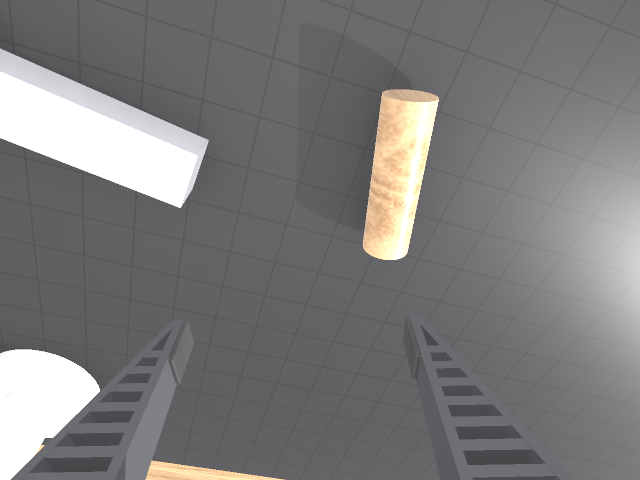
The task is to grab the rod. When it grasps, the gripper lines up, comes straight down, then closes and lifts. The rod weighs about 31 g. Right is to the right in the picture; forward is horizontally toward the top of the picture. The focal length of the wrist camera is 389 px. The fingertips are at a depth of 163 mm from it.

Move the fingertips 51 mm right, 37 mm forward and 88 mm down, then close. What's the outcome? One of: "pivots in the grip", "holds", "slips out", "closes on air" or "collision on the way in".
holds
